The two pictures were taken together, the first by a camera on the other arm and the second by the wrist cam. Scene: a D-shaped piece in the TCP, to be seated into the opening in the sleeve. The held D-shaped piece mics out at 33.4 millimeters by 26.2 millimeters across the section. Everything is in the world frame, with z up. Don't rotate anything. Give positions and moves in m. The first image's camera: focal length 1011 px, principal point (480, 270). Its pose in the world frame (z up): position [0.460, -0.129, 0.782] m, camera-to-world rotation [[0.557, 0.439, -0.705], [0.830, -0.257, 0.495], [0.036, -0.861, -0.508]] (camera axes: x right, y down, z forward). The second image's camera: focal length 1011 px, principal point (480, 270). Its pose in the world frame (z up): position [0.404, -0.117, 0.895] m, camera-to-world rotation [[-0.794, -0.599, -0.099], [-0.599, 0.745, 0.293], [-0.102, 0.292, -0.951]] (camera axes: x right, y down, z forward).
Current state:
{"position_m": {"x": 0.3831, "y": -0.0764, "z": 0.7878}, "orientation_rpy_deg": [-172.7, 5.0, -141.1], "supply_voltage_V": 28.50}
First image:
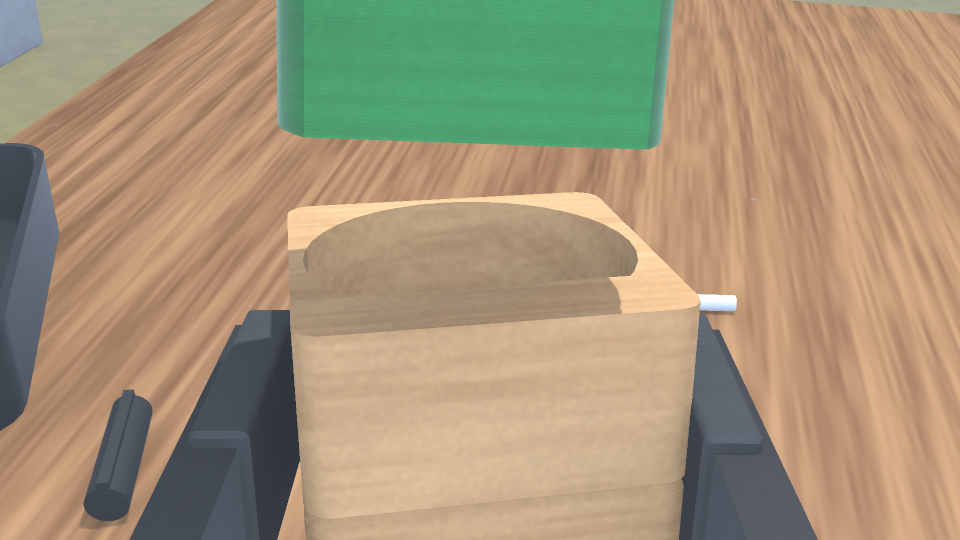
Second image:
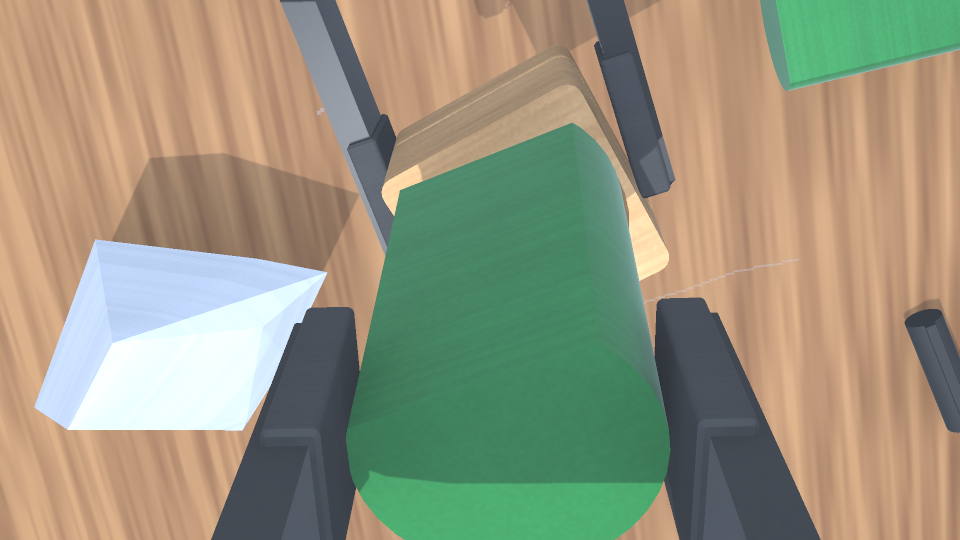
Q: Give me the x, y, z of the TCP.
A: {"x": 0.3831, "y": -0.0764, "z": 0.7878}
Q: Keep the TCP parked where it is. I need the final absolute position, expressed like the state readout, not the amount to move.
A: {"x": 0.3831, "y": -0.0764, "z": 0.7878}
